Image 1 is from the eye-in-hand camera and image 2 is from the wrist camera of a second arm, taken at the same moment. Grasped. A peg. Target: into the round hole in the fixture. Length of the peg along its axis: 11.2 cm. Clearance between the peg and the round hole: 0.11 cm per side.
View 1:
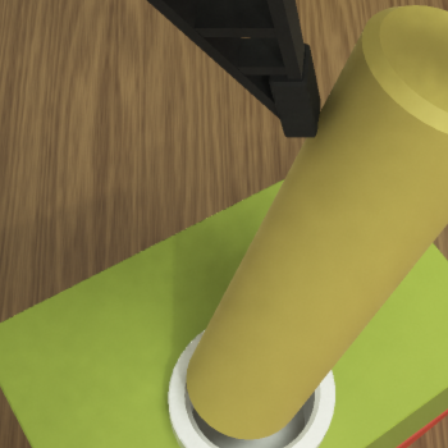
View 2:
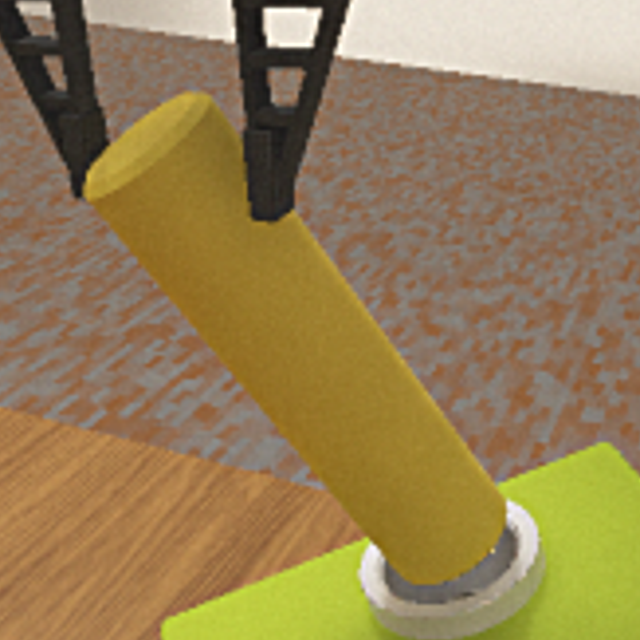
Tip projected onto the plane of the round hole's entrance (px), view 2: (458, 552)
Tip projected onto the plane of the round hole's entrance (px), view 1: (242, 390)
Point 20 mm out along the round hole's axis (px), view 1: (258, 362)
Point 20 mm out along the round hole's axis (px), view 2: (423, 483)
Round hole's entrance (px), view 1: (253, 391)
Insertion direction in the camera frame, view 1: [-0.17, 0.56, 0.81]
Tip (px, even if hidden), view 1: (242, 385)
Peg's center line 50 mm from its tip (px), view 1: (313, 278)
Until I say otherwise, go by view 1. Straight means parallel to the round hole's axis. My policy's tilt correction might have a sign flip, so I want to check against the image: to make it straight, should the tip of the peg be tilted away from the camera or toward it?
The tip should be tilted away from the camera.
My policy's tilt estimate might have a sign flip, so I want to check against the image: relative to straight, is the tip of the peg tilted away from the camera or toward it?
The tip is tilted toward the camera.
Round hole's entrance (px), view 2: (446, 552)
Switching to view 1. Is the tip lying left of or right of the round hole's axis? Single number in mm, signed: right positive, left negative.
-2.8
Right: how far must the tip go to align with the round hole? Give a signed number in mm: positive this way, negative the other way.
+2.8
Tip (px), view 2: (454, 539)
